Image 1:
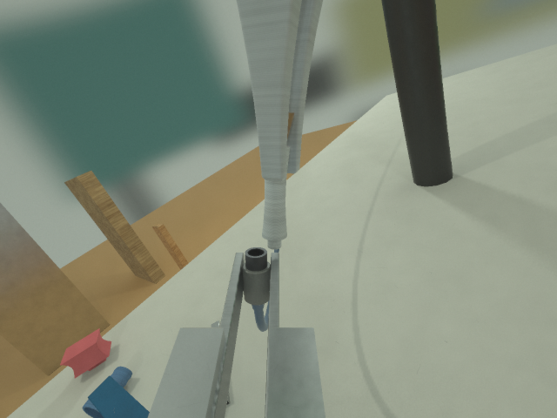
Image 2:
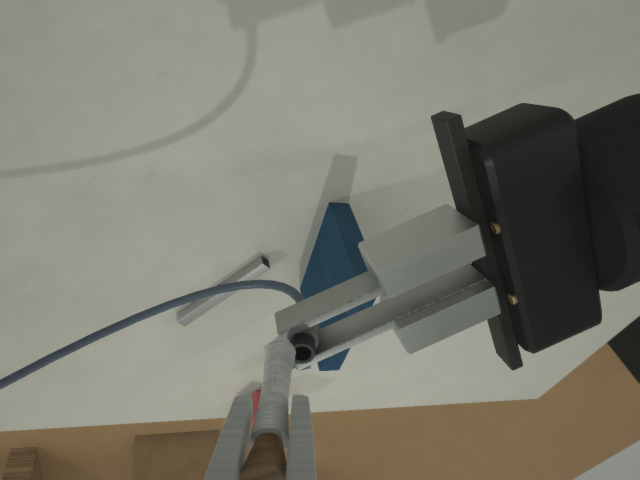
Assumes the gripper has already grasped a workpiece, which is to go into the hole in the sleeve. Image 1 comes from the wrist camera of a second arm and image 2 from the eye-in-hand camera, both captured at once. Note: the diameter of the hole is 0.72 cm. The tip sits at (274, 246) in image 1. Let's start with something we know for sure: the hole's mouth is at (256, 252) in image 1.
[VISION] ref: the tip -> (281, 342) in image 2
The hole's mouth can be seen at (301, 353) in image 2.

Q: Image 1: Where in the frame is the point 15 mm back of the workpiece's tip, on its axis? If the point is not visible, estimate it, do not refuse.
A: (274, 216)
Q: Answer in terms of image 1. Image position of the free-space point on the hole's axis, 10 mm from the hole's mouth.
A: (255, 231)
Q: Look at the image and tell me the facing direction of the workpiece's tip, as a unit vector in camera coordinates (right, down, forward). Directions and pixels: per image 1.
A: [-0.02, 0.94, 0.33]
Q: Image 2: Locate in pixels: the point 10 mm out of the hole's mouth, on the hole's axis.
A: (300, 372)
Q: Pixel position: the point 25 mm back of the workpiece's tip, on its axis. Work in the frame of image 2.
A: (275, 389)
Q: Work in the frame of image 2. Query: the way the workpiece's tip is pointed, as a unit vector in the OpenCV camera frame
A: [0.00, -0.42, 0.91]
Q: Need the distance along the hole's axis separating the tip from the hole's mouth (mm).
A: 0
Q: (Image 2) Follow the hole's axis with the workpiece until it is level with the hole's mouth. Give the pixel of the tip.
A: (281, 342)
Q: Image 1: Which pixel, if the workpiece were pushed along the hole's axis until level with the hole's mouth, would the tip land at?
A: (274, 246)
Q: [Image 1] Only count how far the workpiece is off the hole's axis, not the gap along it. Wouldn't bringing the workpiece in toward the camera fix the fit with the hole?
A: Yes
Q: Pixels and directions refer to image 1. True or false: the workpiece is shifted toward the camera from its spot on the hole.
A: False
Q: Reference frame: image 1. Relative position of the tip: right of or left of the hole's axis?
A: right
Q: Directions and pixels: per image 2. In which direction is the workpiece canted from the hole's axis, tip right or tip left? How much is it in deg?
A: 0°
